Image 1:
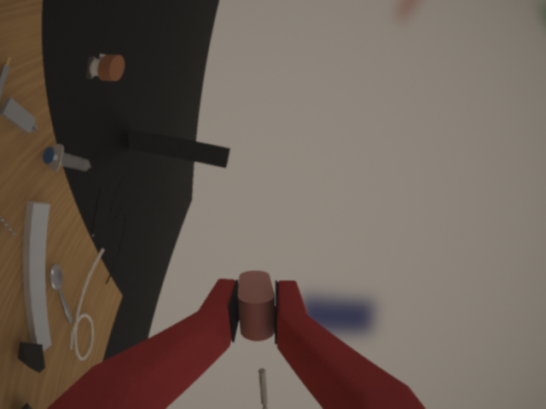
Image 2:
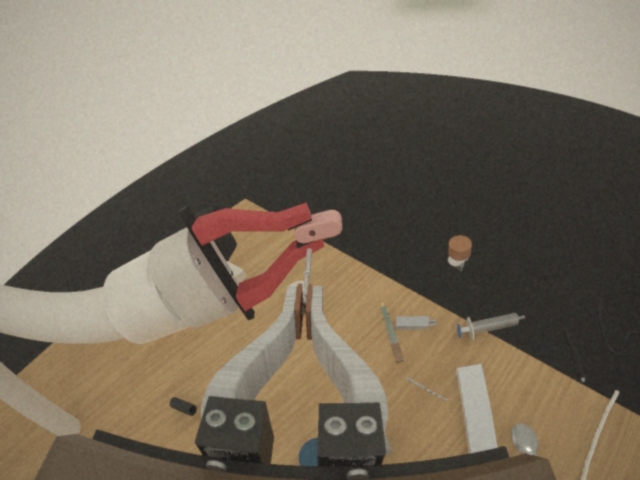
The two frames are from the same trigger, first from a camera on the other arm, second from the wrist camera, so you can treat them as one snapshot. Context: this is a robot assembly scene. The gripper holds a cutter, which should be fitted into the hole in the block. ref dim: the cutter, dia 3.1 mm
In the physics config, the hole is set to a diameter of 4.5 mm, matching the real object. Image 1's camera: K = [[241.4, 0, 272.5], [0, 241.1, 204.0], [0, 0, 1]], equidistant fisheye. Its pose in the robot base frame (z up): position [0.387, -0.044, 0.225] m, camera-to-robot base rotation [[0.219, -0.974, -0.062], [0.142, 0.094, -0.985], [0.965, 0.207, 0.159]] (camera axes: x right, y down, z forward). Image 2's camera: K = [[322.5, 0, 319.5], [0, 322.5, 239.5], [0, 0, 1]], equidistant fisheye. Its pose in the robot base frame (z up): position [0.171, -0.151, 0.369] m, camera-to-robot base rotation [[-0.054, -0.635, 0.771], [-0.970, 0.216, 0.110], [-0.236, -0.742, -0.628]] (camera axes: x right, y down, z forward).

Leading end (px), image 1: (262, 370)
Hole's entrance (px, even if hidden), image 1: (256, 325)
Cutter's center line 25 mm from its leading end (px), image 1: (264, 402)
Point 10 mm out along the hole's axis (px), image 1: (257, 345)
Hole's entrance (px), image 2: (312, 233)
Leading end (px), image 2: (309, 250)
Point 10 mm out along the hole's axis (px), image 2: (311, 240)
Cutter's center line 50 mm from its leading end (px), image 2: (305, 302)
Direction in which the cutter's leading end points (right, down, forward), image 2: [0.01, -0.44, 0.90]
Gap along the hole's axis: 24.6 mm
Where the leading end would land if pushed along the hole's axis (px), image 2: (311, 231)
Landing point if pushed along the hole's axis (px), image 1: (260, 325)

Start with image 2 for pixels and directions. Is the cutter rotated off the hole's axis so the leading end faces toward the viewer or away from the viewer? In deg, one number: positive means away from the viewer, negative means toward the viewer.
+1

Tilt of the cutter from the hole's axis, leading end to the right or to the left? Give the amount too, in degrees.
Left, 1 degree

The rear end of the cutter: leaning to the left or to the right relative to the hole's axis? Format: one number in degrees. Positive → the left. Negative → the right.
-1

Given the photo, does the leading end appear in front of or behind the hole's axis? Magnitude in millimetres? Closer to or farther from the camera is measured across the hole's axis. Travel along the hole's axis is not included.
In front, 1.2 mm

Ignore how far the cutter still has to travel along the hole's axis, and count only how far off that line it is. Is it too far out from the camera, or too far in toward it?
Too far in toward the camera, 1.2 mm.
